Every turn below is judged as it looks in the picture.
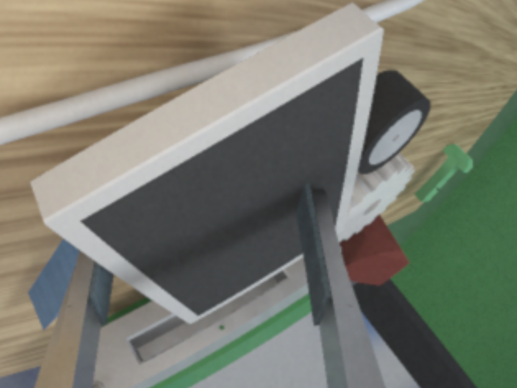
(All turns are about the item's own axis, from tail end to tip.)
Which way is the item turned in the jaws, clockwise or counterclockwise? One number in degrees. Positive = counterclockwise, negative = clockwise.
29

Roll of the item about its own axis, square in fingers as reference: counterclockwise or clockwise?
counterclockwise
